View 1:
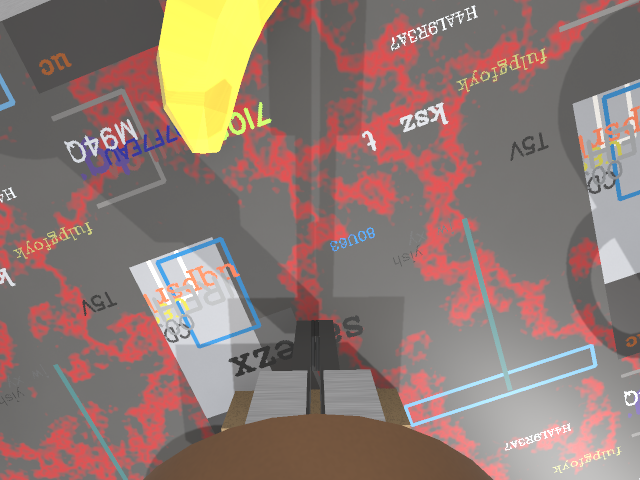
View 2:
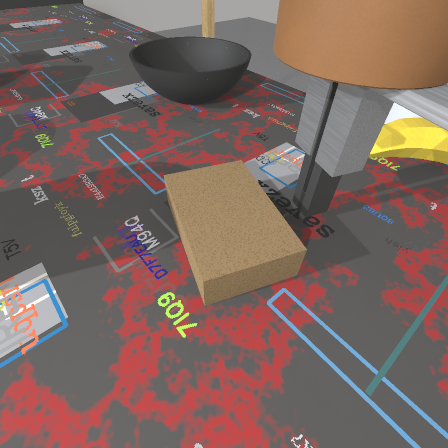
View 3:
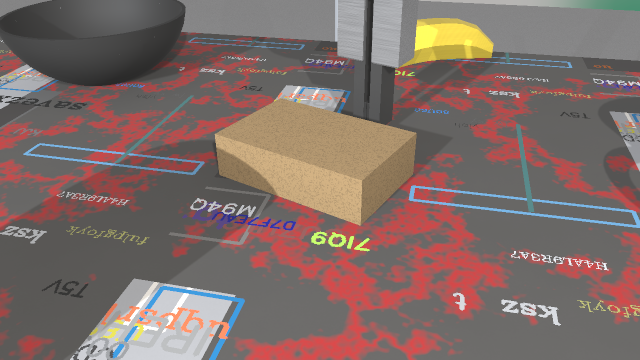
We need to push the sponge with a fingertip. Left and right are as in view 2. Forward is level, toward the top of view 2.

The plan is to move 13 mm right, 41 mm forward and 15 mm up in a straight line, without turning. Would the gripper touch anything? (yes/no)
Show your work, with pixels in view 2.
Path of the gripper's tip: [309, 206] to [319, 157]
Height above the table: 6 mm to 21 mm
Nothing is in the way.
Answer: no
